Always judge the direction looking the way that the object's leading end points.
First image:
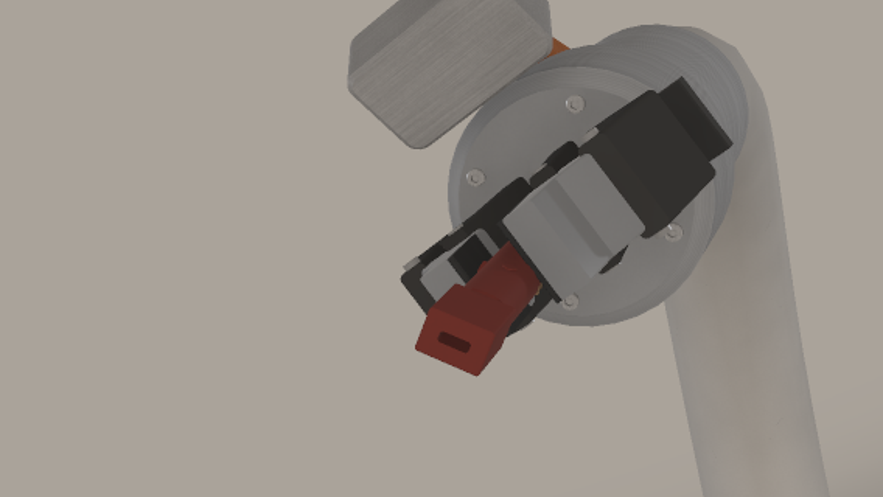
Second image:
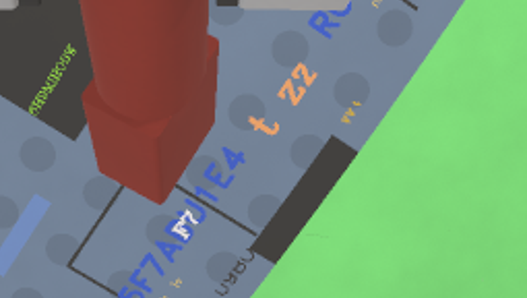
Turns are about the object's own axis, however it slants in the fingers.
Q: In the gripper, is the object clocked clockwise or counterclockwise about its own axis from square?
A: Clockwise

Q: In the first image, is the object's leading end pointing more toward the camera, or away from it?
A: Toward
